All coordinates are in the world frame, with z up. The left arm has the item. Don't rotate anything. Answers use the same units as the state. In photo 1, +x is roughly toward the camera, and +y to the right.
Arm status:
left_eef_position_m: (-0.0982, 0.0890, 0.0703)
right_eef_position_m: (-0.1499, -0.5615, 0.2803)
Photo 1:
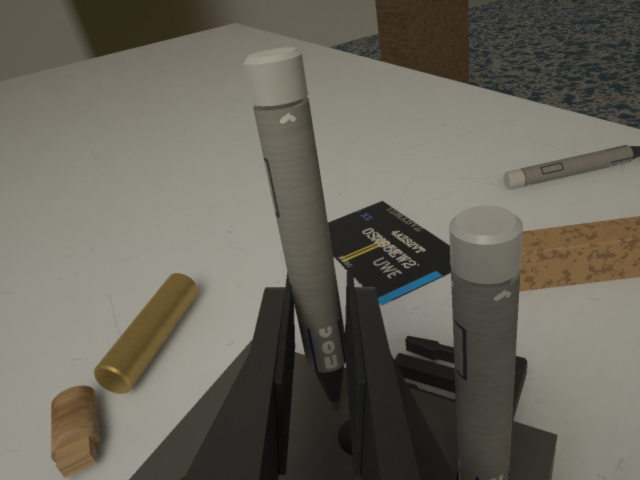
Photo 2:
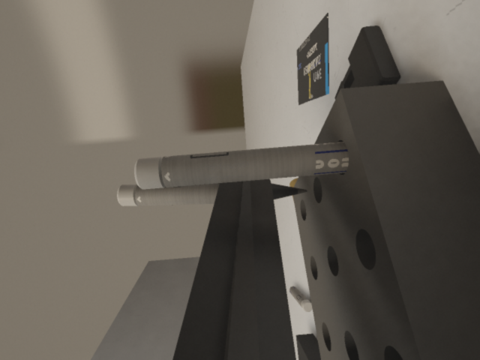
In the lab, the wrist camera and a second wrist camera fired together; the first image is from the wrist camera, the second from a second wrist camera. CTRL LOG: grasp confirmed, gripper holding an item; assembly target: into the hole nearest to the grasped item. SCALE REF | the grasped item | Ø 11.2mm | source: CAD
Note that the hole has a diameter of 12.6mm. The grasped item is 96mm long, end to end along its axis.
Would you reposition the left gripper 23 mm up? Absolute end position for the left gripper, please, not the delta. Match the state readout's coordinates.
(-0.0982, 0.0890, 0.0933)
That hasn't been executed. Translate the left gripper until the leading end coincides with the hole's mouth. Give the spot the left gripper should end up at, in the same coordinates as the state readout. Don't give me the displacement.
(-0.0908, 0.0948, 0.0677)
